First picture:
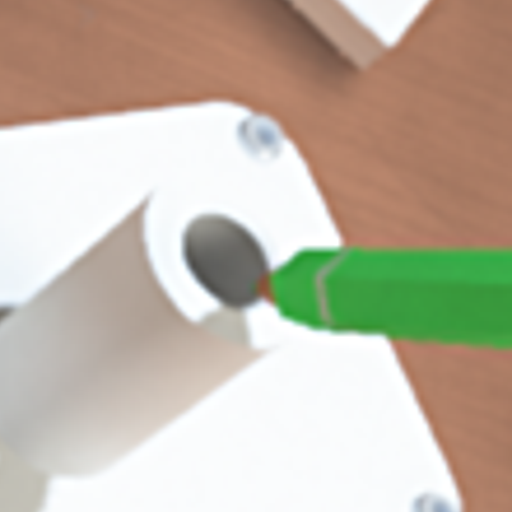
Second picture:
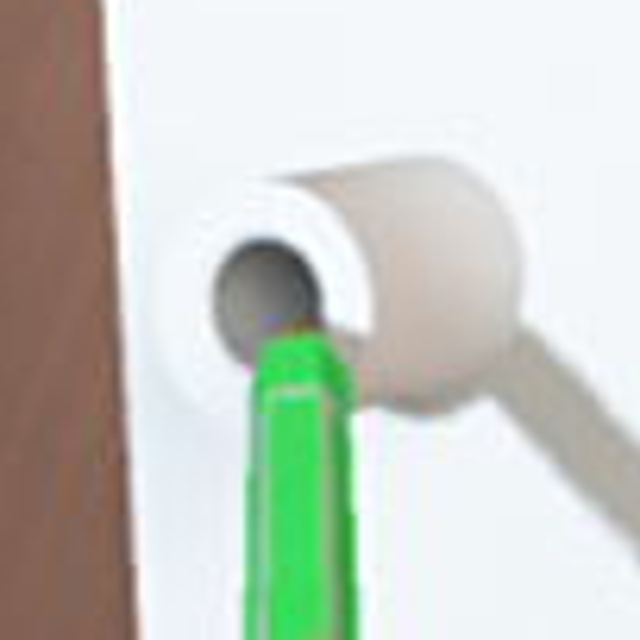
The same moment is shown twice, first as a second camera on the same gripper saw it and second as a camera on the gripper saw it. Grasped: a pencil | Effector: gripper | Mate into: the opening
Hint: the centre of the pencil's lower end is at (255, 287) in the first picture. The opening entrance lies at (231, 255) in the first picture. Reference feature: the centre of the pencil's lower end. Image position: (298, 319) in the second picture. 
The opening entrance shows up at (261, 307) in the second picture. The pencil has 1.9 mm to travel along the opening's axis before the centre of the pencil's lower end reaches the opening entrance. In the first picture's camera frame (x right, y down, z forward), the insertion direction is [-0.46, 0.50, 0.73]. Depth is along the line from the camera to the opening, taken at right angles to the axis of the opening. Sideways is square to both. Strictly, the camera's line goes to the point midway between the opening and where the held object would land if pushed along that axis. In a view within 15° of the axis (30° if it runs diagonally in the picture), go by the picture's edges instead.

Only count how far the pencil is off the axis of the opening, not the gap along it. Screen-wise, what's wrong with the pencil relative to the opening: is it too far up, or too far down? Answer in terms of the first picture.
It's too far down on the screen.
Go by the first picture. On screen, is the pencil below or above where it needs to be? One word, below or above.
below
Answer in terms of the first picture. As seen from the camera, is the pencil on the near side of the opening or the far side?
near
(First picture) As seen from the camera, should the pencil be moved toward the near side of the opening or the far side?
far
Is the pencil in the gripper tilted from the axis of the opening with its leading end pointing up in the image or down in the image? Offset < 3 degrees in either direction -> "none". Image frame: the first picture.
Up
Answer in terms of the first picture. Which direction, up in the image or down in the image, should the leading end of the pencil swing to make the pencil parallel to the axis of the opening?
Down
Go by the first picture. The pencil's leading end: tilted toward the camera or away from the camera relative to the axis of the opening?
Away
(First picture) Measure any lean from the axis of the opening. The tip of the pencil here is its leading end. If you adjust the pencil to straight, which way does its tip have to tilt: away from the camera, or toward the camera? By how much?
Toward the camera, 26 degrees
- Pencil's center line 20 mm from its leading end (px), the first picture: (359, 292)
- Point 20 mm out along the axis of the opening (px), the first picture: (364, 149)
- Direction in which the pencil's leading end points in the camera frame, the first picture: [-0.28, 0.06, 0.96]
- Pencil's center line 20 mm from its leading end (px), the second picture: (299, 439)
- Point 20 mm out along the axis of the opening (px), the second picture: (134, 338)
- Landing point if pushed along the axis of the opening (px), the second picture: (309, 316)
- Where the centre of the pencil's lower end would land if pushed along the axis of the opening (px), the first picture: (243, 296)
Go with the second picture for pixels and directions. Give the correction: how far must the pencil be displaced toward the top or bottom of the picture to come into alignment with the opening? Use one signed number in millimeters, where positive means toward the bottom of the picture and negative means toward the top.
-1.5 mm
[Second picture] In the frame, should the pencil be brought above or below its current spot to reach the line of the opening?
Above
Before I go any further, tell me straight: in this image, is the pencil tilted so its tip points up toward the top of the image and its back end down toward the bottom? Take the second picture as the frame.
Yes
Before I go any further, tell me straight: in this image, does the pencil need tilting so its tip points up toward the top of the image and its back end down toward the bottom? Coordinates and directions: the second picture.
No
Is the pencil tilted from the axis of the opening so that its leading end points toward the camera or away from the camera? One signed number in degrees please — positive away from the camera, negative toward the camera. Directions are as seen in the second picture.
22
